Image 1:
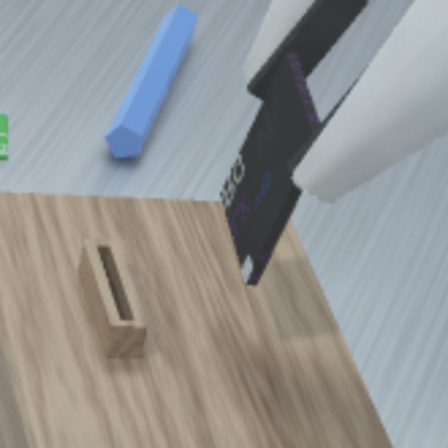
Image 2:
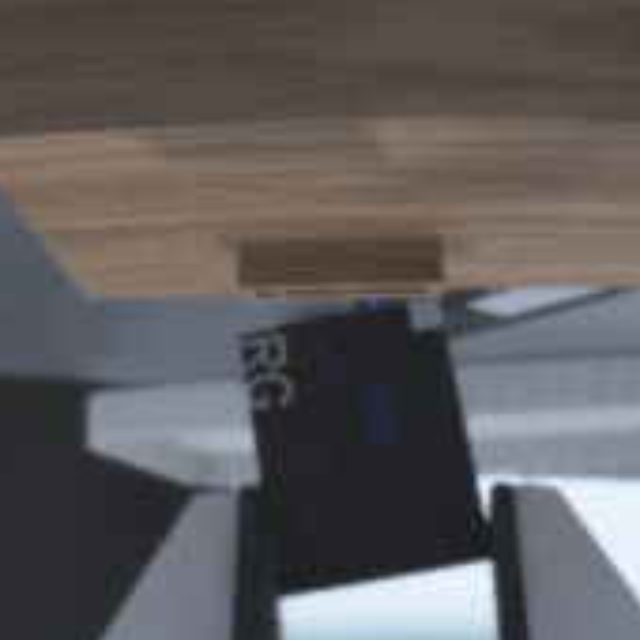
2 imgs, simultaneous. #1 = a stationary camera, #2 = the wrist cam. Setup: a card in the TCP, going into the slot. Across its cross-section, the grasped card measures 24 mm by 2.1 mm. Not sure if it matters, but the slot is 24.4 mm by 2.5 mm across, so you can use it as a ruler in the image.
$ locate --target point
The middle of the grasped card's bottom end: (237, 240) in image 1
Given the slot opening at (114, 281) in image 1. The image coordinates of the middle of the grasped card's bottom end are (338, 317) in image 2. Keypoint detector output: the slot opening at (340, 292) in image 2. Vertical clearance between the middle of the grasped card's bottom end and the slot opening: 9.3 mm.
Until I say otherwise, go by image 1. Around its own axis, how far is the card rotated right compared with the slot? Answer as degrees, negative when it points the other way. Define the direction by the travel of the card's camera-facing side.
1

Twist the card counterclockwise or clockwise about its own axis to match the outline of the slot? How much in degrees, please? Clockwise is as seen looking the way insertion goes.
1° clockwise

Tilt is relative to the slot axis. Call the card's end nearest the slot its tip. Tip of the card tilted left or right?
Left

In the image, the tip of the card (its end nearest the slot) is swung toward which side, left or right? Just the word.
left

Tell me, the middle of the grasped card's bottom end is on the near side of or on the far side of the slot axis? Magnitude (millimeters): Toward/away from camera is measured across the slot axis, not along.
5.8 mm to the far side

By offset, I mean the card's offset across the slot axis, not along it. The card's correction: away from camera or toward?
Toward the camera.

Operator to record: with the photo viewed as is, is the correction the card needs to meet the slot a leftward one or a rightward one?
Leftward

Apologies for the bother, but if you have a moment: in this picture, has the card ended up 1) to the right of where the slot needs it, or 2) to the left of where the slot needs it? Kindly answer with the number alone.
1

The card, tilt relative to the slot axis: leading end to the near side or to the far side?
far side

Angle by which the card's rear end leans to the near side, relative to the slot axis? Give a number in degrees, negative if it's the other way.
6
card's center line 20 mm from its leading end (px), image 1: (279, 151)
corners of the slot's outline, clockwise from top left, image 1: (96, 245), (109, 245), (134, 320), (120, 319)
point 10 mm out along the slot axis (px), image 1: (123, 232)
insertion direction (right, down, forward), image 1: [-0.08, 0.86, 0.51]
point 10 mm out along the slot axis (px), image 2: (342, 361)
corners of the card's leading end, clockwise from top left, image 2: (238, 331), (437, 296), (436, 304), (240, 338)
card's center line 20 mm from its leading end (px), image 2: (367, 476)
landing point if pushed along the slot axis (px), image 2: (337, 243)
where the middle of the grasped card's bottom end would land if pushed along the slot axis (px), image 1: (227, 286)

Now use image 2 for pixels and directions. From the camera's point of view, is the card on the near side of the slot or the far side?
The near side.

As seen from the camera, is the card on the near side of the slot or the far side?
near
